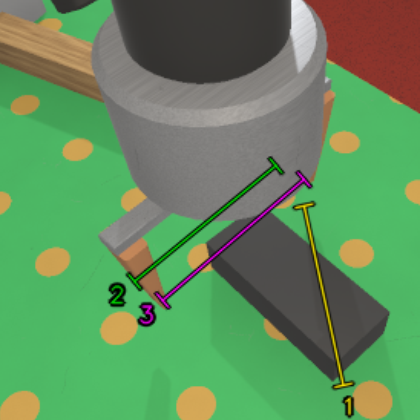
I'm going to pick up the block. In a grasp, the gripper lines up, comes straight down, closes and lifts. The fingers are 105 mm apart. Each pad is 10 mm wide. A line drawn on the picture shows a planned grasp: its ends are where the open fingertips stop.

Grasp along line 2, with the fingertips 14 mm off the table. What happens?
The fingers miss it, and close on air.
